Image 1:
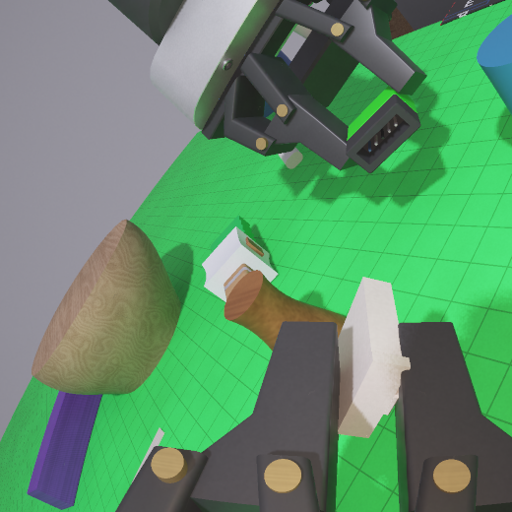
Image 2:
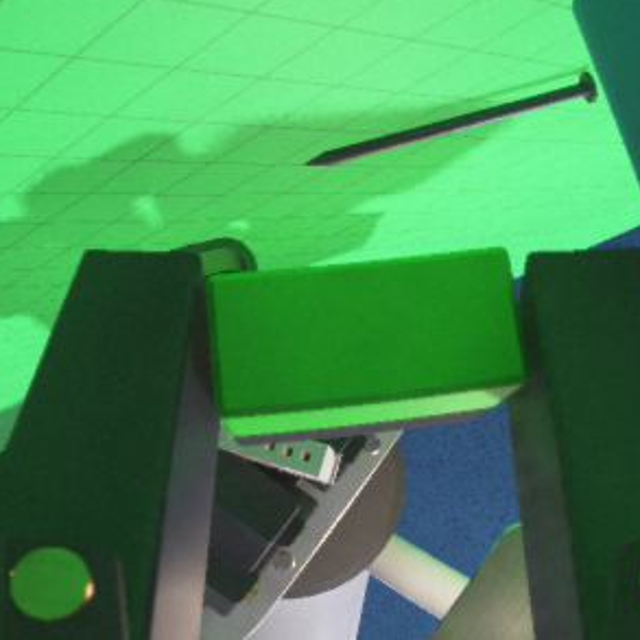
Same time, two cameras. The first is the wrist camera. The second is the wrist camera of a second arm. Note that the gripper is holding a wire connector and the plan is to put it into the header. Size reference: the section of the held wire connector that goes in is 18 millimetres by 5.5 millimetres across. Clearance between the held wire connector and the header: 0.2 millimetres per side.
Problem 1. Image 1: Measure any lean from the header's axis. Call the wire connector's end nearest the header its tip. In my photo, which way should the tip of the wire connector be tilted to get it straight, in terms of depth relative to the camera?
Toward the camera
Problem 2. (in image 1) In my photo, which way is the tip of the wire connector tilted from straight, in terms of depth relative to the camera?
Away from the camera
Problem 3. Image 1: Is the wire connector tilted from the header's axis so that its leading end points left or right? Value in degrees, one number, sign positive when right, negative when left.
-4.1
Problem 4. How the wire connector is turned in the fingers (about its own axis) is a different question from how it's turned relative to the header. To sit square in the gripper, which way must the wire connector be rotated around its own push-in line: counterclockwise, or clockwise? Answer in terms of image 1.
It must be rotated counterclockwise, by 18.7 degrees.
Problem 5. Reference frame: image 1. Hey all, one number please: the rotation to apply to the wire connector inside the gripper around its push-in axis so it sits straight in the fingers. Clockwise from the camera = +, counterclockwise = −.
-18.7°
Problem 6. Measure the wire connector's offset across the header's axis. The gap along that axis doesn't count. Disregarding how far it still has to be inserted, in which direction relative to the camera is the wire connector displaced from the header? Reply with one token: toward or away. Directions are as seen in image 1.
away
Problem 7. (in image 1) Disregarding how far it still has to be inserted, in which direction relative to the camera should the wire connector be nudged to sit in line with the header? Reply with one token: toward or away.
toward
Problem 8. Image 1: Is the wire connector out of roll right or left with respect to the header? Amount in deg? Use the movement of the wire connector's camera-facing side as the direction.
23.4 deg left
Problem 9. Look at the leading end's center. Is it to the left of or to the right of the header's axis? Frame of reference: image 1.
Left
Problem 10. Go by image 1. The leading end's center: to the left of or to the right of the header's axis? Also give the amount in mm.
6.4 mm left
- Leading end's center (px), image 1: x=361, y=314
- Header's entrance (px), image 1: x=382, y=139
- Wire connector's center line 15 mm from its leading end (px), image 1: x=367, y=370
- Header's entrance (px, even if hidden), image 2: x=351, y=379
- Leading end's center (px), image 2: x=270, y=445
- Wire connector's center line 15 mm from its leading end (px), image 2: x=281, y=452
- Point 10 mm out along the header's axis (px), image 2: x=347, y=394
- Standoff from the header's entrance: 68.0 mm
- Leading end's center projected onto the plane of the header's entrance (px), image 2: x=250, y=382
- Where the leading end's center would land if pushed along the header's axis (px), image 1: x=363, y=161
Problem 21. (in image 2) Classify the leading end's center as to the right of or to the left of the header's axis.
Left
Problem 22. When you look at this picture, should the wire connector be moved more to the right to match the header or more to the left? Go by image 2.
right
